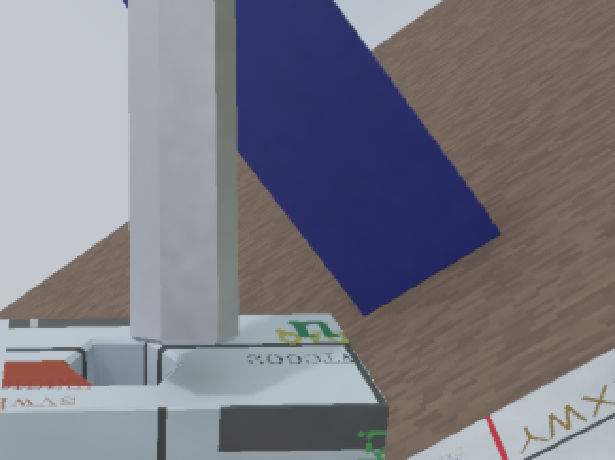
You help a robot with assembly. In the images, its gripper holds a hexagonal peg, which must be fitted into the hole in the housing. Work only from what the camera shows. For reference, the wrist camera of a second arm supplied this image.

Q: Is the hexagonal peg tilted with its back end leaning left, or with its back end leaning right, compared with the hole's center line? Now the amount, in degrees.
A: 1° left
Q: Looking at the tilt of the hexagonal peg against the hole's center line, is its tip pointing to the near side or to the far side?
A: Near side
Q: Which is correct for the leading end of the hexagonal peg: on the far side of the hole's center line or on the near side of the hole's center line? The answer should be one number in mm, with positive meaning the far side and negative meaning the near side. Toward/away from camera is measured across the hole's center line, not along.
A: -3.9
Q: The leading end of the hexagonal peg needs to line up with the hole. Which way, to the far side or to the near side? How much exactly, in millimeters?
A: 3.9 mm to the far side
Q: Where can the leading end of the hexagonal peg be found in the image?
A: [184, 341]
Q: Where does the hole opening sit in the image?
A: [123, 360]
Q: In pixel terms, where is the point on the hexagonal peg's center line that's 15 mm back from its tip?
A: [183, 177]
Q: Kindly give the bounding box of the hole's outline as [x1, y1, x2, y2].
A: [71, 339, 176, 383]
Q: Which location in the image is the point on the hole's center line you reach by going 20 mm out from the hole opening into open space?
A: [124, 160]
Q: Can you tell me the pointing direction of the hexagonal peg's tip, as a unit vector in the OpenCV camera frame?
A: [0.01, 1.00, -0.03]
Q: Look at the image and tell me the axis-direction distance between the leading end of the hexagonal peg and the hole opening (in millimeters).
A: 4.1
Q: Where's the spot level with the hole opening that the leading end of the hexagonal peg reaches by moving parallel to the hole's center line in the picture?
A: [183, 380]
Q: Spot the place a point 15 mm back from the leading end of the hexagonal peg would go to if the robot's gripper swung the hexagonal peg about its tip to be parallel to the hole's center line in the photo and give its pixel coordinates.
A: [188, 183]
